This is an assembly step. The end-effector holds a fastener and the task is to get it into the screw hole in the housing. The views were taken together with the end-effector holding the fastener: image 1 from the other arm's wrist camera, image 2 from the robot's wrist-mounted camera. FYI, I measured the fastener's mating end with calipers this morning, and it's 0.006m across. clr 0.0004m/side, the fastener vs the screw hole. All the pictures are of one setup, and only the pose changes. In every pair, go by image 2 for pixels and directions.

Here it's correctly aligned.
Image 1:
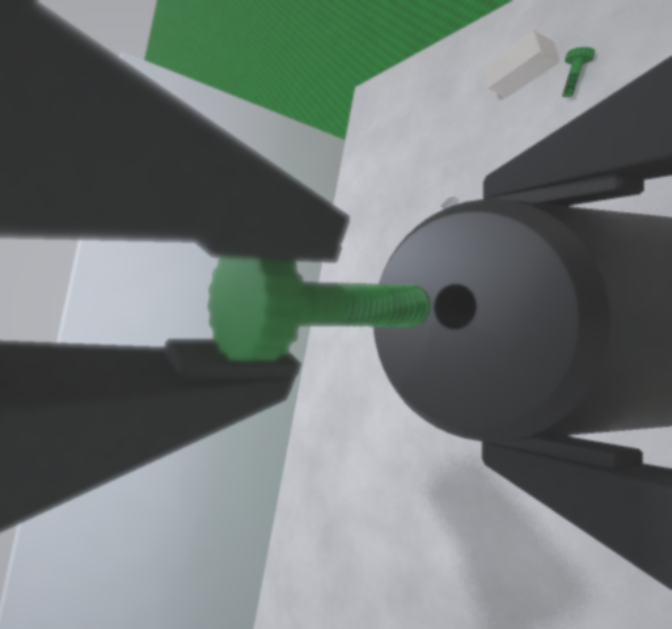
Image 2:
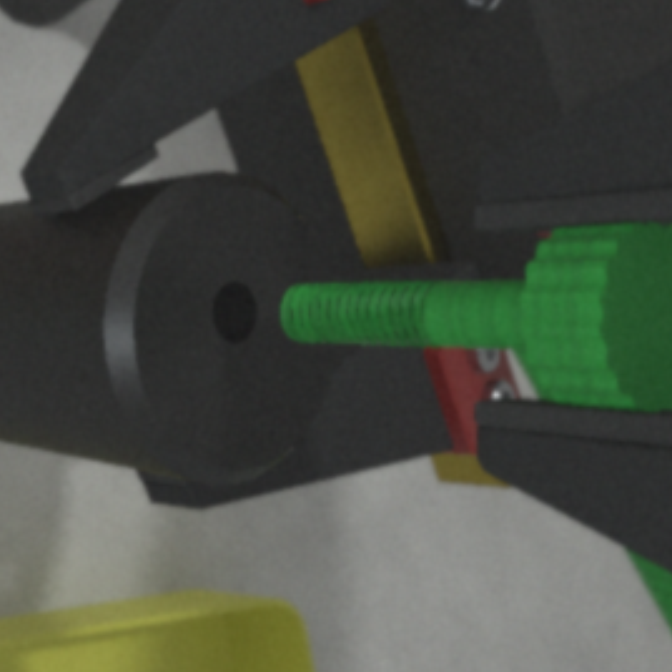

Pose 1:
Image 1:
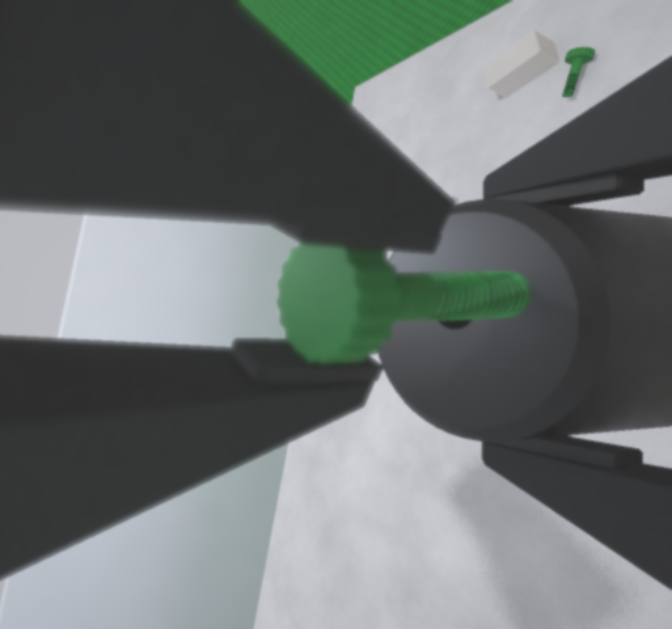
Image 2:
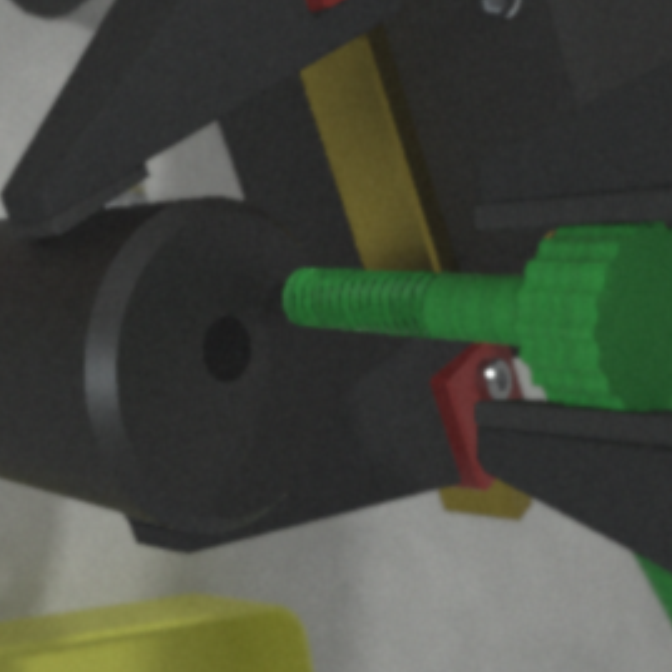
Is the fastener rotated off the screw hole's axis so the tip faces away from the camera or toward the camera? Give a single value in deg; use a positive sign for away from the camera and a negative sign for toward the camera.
1

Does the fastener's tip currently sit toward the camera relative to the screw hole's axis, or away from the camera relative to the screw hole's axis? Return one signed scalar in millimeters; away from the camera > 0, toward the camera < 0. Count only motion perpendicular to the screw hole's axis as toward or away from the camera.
8

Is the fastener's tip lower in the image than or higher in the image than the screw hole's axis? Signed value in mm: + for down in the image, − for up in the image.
-6

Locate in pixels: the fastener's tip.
(302, 296)

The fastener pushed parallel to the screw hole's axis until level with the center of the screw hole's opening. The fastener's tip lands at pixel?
(281, 296)

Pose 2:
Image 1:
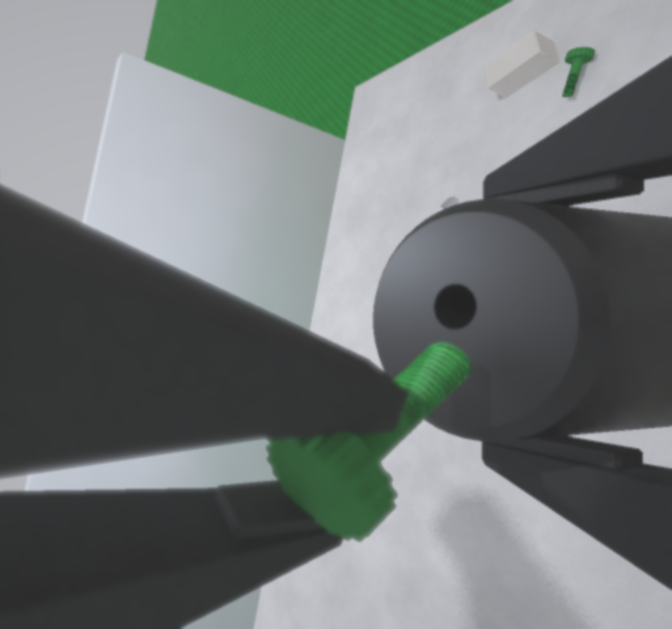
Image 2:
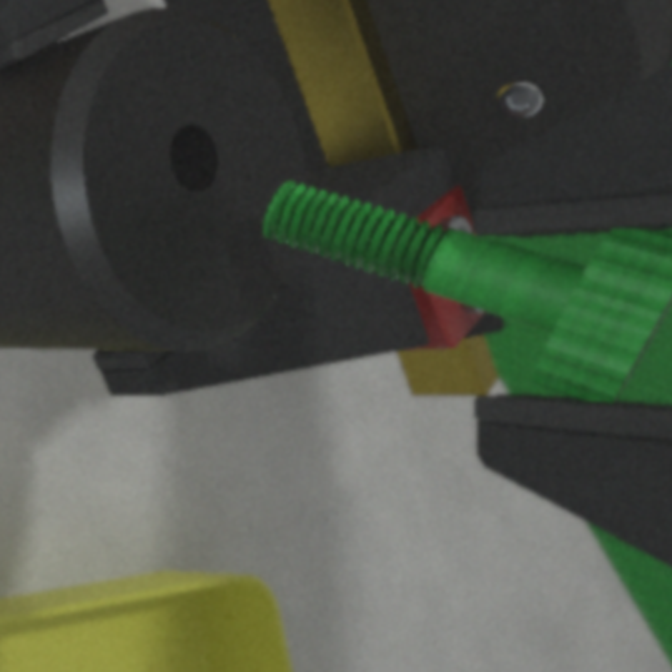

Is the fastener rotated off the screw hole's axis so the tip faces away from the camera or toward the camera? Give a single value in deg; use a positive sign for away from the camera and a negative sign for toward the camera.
-16

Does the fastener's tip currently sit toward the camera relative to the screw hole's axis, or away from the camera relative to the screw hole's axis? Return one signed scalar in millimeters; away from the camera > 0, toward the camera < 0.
5

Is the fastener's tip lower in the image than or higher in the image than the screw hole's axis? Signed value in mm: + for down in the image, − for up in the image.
6

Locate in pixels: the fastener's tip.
(277, 209)

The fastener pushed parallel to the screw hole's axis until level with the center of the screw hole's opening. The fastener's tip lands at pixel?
(238, 214)

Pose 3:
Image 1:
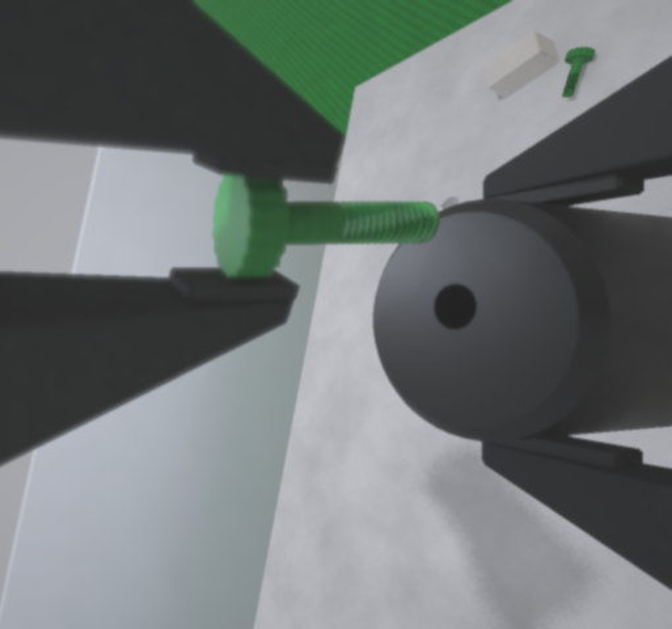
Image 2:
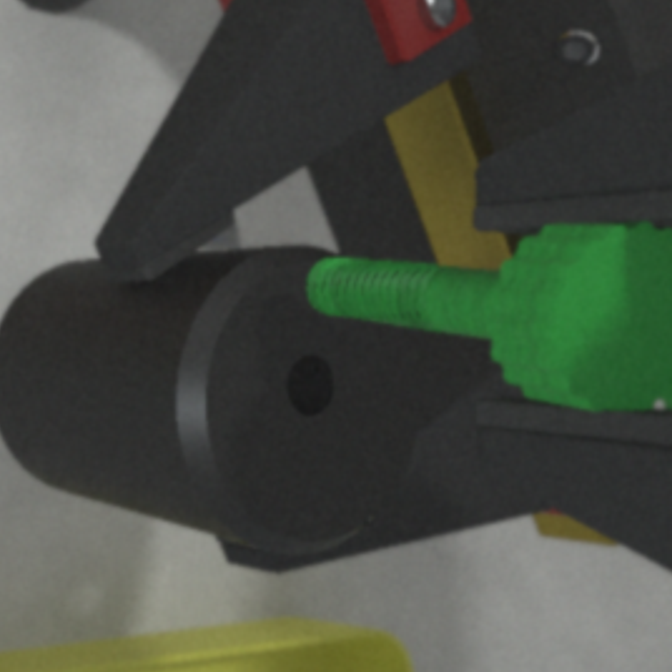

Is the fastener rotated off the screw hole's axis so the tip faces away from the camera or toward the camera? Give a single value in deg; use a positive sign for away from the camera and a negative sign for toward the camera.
7

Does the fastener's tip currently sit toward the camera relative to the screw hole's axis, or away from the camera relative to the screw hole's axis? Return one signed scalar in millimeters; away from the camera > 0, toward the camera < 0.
-5

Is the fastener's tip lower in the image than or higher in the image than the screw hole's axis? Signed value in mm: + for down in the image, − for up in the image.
-11

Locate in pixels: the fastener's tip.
(330, 285)

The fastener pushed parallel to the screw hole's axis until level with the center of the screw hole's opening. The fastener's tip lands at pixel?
(277, 286)

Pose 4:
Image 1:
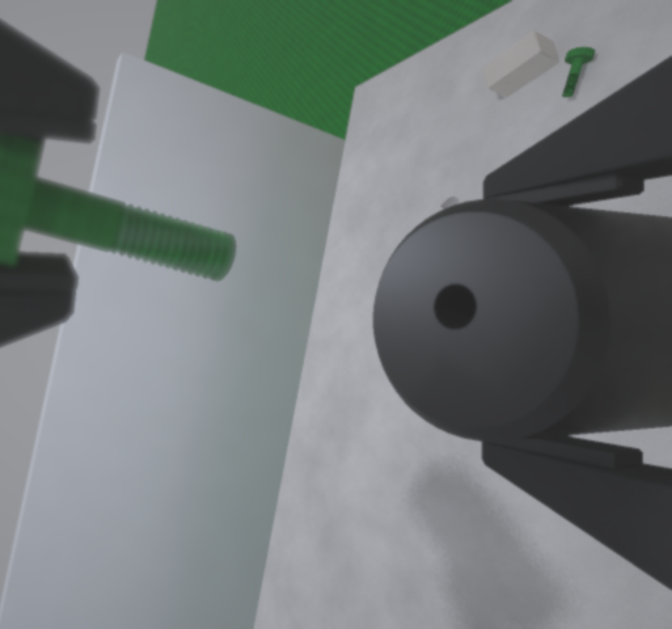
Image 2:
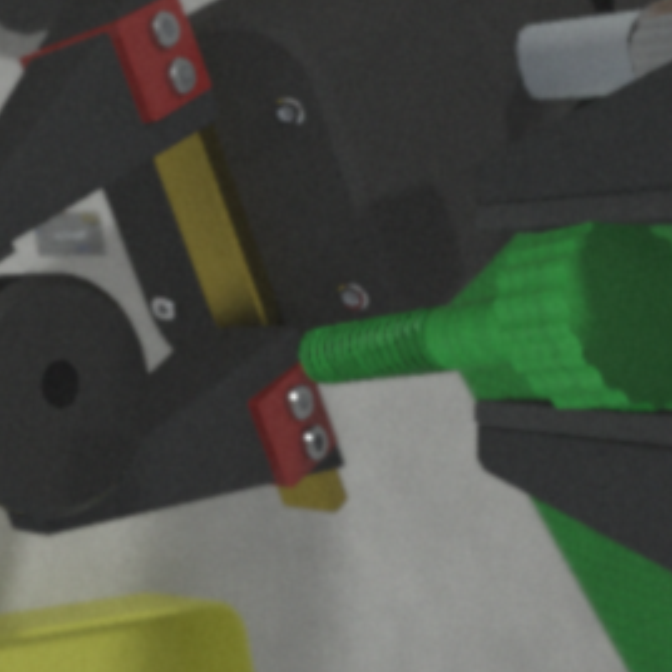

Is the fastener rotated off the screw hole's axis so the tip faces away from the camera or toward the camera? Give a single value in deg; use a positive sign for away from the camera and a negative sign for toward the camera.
9

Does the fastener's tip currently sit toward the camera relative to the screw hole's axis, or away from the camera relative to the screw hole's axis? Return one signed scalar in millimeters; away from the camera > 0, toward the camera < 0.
-1

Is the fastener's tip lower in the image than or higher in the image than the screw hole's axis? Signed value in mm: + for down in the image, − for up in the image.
-6

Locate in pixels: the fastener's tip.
(322, 356)

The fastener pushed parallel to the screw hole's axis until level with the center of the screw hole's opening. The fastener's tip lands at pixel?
(58, 343)
